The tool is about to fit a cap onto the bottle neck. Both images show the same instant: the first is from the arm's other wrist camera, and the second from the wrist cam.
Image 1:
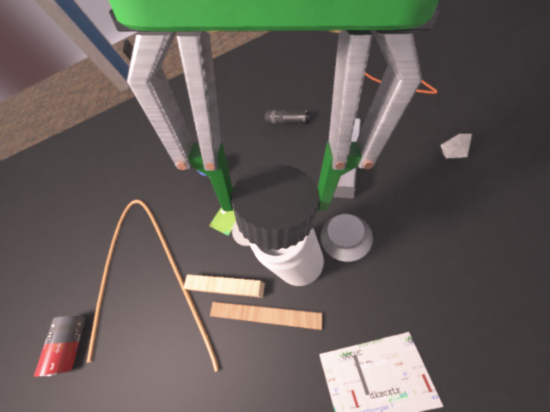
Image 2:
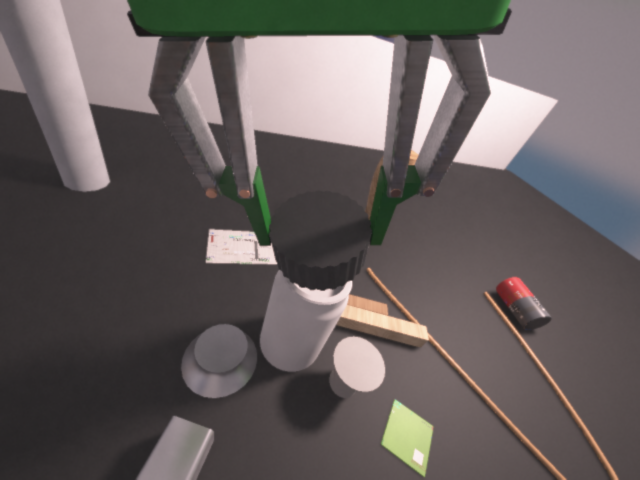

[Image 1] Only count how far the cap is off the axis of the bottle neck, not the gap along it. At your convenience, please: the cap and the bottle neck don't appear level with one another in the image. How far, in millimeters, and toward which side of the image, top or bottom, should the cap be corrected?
Toward the bottom, 2.8 mm
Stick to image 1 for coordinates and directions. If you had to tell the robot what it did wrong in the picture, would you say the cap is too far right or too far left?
I'd say it's too far right.
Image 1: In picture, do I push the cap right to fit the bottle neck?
No
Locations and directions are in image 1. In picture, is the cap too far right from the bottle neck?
Yes
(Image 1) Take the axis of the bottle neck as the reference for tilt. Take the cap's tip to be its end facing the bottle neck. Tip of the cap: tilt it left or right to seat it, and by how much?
Right by 15°
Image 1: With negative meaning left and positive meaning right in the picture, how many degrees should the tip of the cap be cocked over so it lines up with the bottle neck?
15°
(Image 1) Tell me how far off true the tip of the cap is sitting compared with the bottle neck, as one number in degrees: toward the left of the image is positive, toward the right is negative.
15°
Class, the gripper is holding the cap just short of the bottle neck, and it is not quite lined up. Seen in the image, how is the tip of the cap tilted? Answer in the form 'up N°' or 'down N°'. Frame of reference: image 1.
down 10°
